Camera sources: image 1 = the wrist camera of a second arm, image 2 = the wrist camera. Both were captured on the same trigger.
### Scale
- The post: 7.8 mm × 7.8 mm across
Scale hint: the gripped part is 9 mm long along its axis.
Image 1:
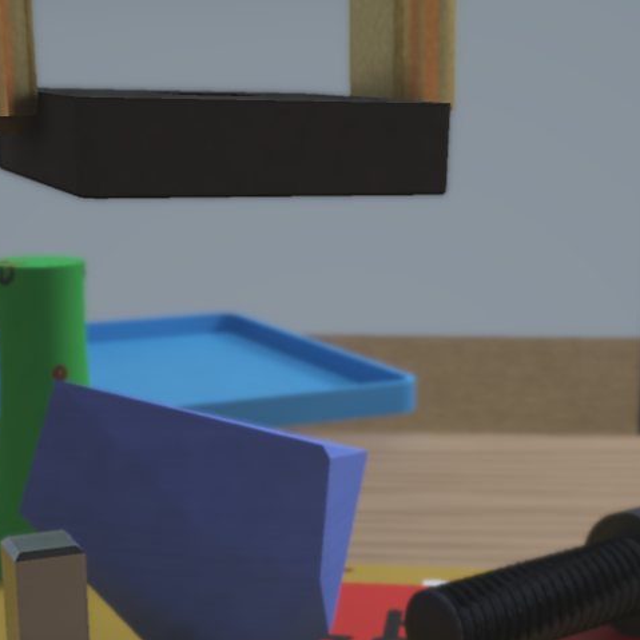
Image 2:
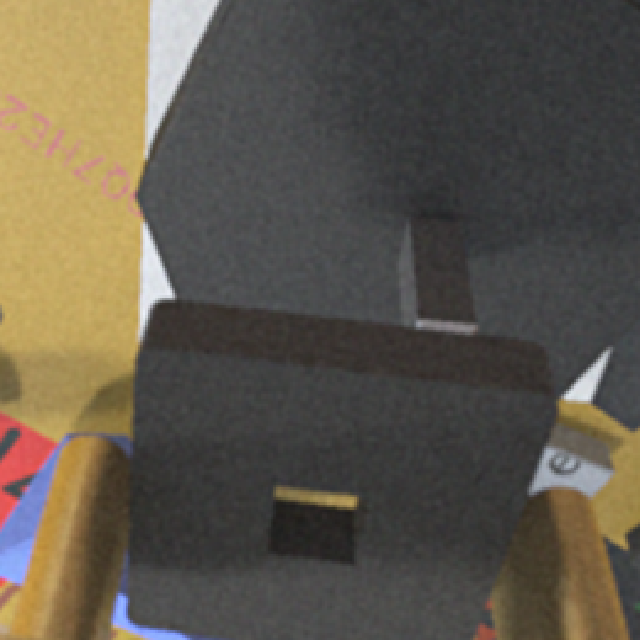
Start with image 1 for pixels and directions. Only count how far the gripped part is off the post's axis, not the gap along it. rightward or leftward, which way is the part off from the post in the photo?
rightward
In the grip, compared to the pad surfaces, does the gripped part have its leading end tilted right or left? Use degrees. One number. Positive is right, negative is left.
-2
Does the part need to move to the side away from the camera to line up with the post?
Yes
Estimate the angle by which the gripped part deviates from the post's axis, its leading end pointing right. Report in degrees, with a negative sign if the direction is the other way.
-1
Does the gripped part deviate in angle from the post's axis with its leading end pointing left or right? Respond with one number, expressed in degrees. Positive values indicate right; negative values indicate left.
-1
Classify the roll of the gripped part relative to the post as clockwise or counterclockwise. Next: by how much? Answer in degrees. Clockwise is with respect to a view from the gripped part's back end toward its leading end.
0°
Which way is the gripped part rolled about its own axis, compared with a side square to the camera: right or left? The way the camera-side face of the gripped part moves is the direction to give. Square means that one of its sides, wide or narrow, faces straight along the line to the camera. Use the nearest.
right
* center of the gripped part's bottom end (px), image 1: (210, 181)
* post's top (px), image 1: (41, 540)
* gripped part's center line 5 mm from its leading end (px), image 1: (211, 130)
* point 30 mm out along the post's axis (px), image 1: (25, 268)
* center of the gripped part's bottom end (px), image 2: (319, 470)
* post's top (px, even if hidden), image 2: (441, 350)
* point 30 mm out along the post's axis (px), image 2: (459, 500)
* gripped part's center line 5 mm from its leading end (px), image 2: (317, 502)
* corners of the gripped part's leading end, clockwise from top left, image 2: (149, 293), (552, 341), (457, 613), (137, 570)
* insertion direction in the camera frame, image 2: [0.12, -0.68, 0.72]
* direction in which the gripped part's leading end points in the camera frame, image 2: [0.13, -0.67, 0.73]
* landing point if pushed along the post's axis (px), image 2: (323, 272)
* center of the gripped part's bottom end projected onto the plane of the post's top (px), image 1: (219, 546)
